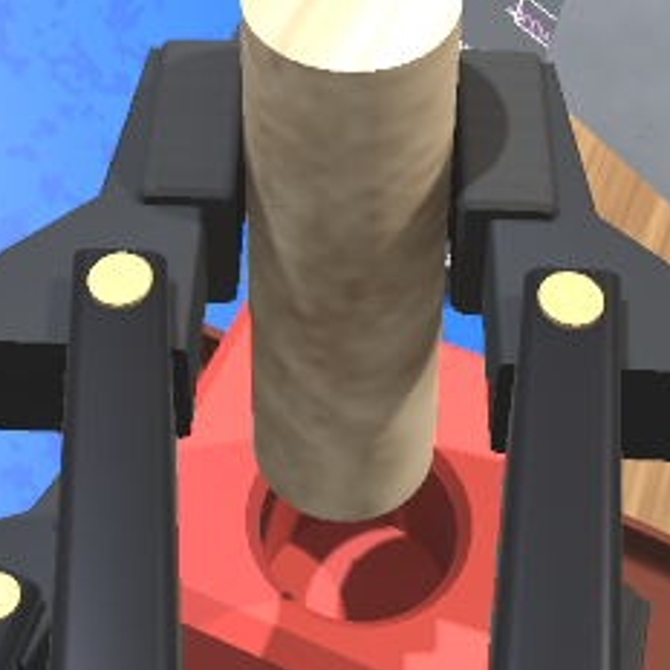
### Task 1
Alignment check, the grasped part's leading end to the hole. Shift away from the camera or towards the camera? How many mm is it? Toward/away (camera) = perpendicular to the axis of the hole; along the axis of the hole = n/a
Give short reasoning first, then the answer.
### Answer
Leading end at (343, 437), hole at (358, 516)
Gap along the axis ≈ 10.2 mm
Pushed straight in, it lands at (341, 502)
Its miss has a component of 13.6 px away from the camera
Scale that way ≈ 9.5 px/mm
Offset = 13.6 / 9.5 = 1.4 mm
So: Towards, 1.4 mm
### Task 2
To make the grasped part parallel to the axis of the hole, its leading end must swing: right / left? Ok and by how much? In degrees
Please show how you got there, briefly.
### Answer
Leading end at (343, 437)
50 mm back along its center line: (349, 40)
If it were straight, that would be at (355, 42)
The difference has a component of 5.4 px left
At about 12.74 px/mm, that's 5.4 / 12.74 = 0.4 mm
Its back end leans asin(0.4 / 50) = 0° that way
So: 0 degrees
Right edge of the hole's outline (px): (458, 522)
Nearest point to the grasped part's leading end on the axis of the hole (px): (361, 452)
